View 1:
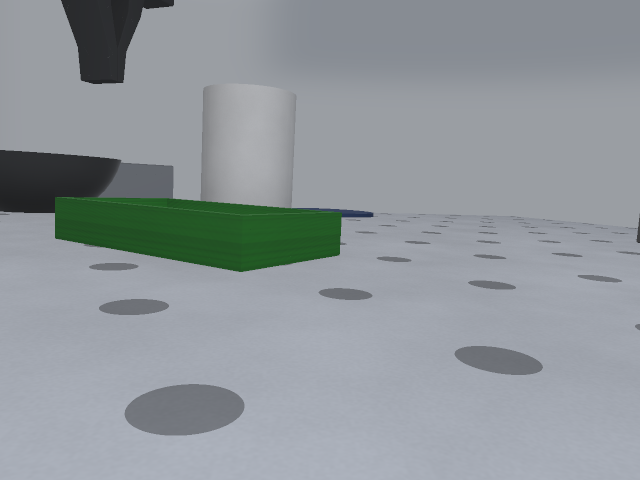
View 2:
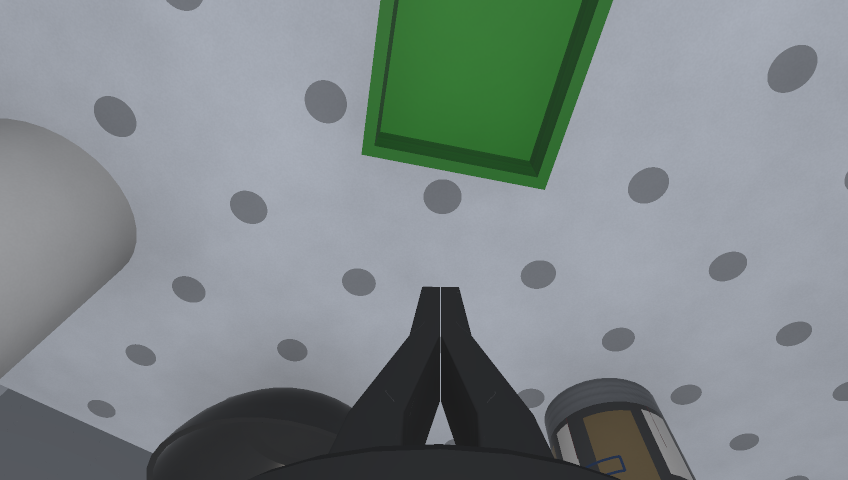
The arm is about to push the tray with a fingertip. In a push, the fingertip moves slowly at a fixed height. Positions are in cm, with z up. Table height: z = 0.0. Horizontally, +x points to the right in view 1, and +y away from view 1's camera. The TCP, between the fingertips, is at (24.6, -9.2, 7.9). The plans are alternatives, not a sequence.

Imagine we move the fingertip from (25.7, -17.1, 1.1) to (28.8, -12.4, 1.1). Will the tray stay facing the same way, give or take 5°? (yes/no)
no

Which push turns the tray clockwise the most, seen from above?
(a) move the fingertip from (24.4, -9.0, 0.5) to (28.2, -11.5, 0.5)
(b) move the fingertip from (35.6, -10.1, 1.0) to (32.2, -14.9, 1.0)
(b)
